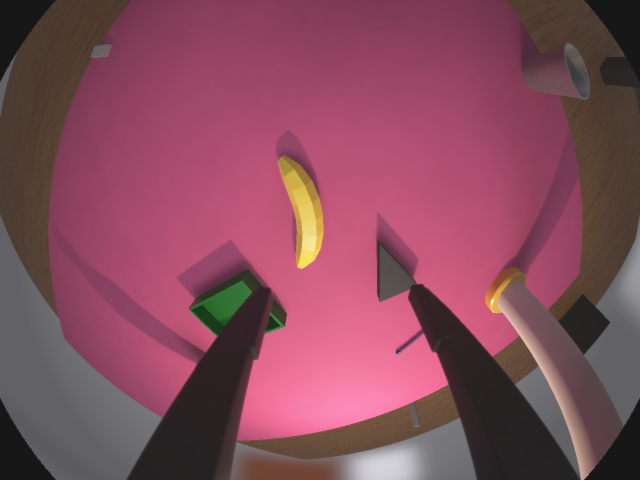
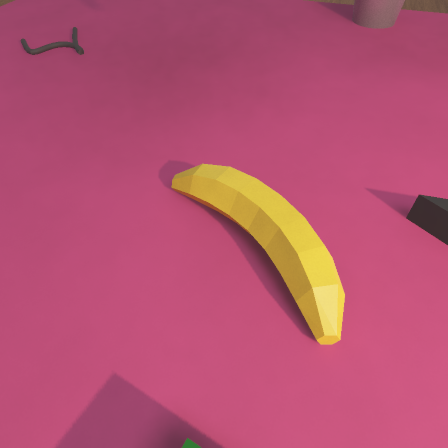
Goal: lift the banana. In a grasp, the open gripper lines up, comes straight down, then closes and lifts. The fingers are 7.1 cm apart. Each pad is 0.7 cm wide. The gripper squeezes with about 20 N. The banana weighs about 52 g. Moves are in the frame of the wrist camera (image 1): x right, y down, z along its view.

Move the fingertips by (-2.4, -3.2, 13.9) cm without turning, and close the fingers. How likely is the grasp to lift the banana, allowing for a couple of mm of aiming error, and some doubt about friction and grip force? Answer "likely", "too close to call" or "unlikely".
likely

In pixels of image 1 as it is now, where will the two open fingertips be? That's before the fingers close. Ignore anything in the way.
(277, 236) and (340, 235)

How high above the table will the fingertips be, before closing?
0.9 cm
